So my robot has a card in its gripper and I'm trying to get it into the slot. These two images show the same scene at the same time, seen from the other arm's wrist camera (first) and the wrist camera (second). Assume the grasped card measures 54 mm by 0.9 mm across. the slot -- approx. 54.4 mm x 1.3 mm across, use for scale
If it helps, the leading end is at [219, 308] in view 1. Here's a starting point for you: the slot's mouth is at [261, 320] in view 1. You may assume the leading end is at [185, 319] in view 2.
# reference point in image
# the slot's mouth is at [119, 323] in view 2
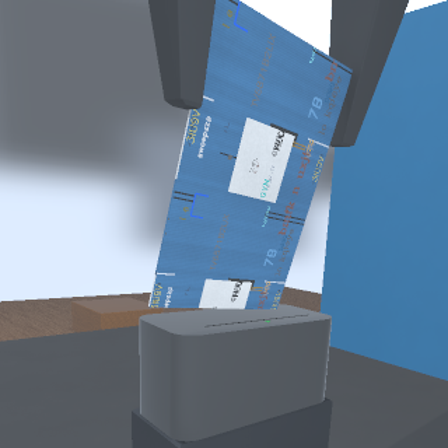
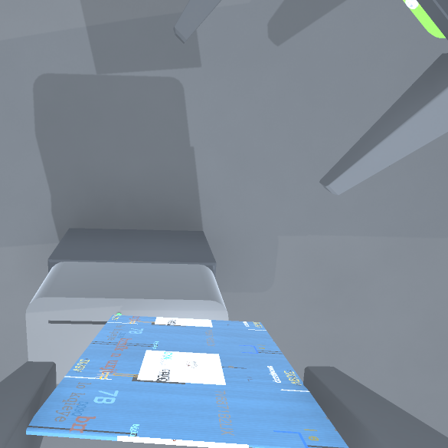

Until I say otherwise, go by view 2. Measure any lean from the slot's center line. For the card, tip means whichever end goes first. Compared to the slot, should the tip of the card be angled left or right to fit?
Left.
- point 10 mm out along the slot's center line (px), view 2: [117, 336]
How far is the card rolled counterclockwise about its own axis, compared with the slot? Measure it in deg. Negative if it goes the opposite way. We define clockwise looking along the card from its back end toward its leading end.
0
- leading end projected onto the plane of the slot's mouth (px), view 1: [219, 329]
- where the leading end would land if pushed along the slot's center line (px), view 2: [184, 310]
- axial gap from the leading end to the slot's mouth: 7.7 mm
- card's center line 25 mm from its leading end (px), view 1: [238, 240]
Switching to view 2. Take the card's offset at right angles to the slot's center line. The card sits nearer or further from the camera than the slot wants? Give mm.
Nearer, 5.6 mm.
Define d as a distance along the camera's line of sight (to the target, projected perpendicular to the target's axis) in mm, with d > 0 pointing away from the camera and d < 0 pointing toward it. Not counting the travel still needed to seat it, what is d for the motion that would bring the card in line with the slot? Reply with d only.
5.6
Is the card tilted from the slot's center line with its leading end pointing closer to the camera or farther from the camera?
farther
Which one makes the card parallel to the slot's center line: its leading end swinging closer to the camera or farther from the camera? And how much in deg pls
14° closer
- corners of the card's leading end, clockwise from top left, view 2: [116, 314], [256, 322], [256, 324], [116, 317]
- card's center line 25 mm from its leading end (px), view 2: [185, 338]
